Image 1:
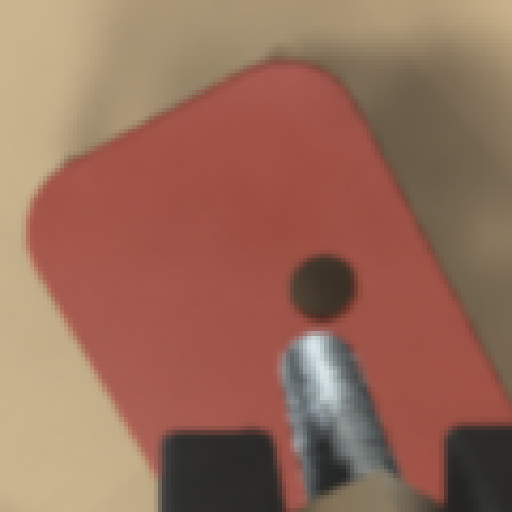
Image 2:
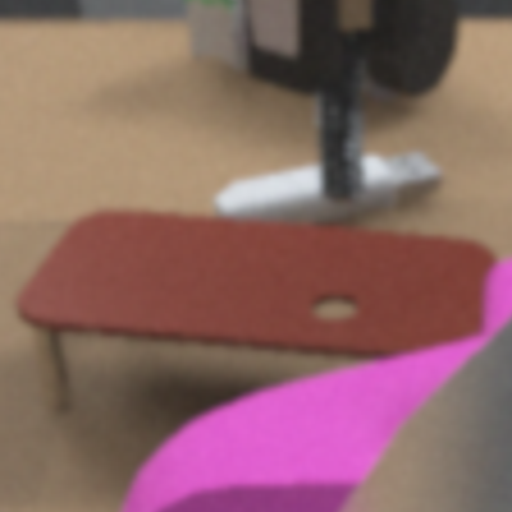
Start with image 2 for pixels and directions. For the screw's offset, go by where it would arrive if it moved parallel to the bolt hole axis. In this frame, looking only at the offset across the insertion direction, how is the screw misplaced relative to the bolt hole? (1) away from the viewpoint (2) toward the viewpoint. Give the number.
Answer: 1

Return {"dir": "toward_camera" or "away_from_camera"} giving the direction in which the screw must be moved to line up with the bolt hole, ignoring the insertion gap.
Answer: {"dir": "toward_camera"}

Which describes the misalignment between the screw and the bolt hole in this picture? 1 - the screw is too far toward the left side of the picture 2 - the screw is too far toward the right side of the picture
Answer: 2

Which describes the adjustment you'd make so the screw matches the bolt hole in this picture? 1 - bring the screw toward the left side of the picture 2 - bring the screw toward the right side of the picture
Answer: 1

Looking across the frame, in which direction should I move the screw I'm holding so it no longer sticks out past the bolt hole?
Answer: To the left.
